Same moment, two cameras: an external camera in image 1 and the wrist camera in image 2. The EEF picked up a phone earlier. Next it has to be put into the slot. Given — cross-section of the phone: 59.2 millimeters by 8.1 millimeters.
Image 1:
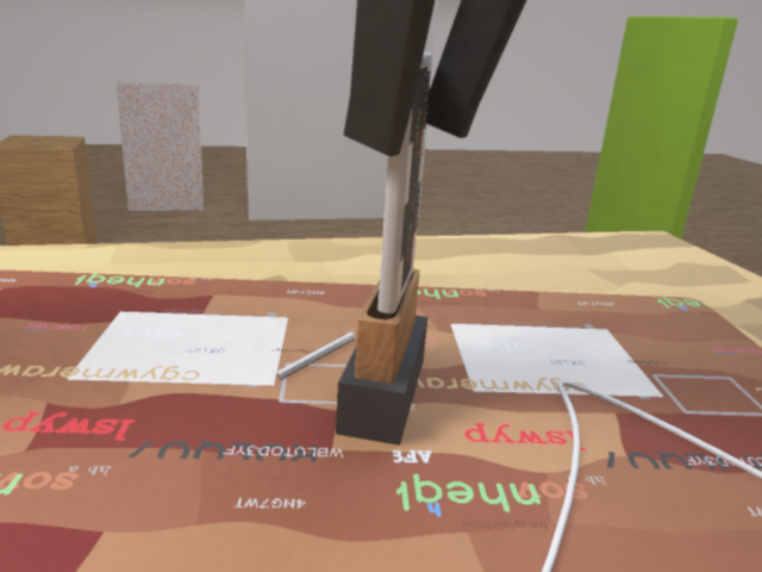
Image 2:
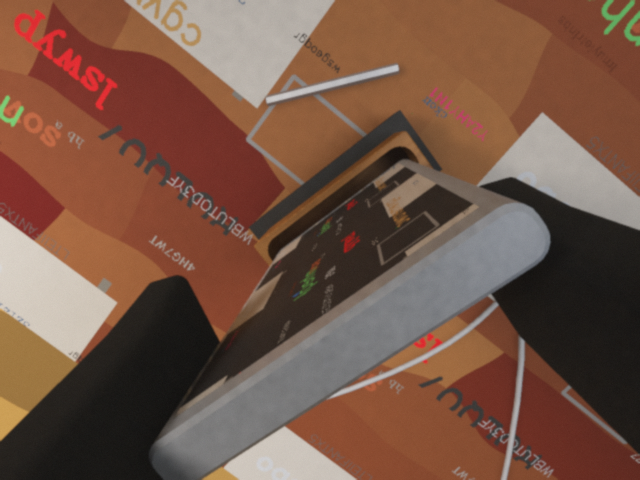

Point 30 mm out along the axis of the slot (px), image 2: (338, 225)
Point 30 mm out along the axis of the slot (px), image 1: (396, 232)
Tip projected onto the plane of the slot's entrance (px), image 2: (345, 214)
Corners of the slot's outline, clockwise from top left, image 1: (390, 267), (415, 270), (394, 321), (363, 316)
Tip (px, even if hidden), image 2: (345, 215)
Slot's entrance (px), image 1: (392, 291)
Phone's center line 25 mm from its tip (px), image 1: (400, 239)
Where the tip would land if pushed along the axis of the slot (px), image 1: (396, 291)
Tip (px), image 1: (397, 288)
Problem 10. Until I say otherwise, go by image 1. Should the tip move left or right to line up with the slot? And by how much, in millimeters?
2.3 mm left
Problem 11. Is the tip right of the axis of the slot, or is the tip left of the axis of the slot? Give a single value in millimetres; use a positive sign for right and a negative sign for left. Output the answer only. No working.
+2.3
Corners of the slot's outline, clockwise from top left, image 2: (261, 246), (403, 139), (425, 170), (283, 274)
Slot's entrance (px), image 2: (340, 210)
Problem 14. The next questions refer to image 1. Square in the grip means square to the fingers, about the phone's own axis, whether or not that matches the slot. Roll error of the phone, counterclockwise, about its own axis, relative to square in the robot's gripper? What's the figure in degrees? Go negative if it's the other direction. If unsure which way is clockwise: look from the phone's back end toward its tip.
+20.2
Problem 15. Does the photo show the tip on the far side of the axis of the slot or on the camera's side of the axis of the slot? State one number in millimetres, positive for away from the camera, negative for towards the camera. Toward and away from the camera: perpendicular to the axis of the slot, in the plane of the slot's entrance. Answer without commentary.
0.0
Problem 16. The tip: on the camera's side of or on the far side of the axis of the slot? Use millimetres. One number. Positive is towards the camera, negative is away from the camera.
0.0
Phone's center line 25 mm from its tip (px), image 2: (343, 229)
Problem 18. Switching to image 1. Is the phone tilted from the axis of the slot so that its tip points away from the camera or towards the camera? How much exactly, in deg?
0.4 degrees away
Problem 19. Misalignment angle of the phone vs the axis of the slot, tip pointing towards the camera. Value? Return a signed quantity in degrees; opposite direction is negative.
-0.4
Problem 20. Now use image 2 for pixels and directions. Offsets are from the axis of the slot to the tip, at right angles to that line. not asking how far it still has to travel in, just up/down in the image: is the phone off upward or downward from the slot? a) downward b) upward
a
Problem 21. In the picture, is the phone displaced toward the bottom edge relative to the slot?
Yes
